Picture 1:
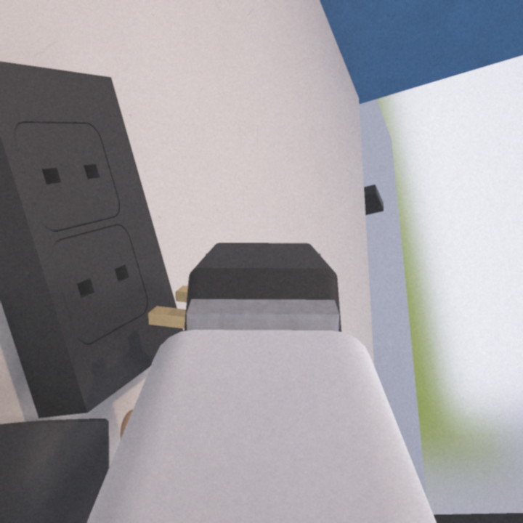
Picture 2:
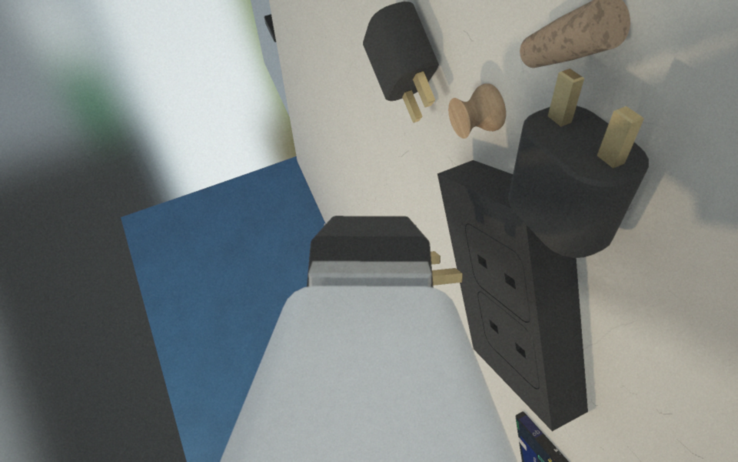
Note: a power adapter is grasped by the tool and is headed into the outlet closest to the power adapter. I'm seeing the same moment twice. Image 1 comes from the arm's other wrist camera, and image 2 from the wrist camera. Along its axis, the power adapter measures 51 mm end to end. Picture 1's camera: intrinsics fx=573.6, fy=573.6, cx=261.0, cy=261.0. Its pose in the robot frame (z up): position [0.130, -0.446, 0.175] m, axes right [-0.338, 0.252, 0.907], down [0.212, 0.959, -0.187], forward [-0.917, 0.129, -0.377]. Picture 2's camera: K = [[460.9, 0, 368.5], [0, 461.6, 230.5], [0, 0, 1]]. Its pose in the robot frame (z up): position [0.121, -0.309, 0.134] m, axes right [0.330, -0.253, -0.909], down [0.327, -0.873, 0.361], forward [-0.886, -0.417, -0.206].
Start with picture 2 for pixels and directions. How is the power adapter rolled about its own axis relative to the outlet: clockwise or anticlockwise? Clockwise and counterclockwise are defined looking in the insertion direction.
Anticlockwise
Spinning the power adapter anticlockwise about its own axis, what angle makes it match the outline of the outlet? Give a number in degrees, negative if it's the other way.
-4.0
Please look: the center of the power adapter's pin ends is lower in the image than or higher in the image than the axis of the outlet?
Higher
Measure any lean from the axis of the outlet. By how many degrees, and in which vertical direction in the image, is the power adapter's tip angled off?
16.1° down
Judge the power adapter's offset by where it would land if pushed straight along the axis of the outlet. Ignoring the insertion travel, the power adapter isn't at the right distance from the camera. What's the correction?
Move it farther from the camera.
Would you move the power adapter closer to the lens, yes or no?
No
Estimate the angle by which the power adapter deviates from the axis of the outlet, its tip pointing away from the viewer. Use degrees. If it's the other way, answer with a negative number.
+6.2
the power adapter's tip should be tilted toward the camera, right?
yes
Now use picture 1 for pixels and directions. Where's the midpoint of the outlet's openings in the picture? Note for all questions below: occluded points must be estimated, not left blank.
(104, 280)
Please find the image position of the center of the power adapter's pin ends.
(165, 303)
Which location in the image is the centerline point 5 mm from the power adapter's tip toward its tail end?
(178, 305)
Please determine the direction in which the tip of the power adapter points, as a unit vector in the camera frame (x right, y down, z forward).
[-0.96, -0.08, 0.26]
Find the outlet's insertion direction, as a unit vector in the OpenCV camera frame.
[-0.91, 0.19, 0.38]
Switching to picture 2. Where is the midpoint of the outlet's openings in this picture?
(495, 270)
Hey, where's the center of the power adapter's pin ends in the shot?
(448, 265)
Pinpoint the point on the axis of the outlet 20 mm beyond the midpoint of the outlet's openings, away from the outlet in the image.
(457, 287)
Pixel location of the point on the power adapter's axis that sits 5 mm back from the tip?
(437, 266)
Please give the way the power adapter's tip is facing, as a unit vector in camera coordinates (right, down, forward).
[0.97, -0.07, 0.25]
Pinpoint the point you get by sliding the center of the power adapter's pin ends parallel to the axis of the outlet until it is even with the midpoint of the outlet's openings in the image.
(491, 247)
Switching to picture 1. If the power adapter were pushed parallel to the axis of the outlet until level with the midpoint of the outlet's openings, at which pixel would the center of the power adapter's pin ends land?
(114, 313)
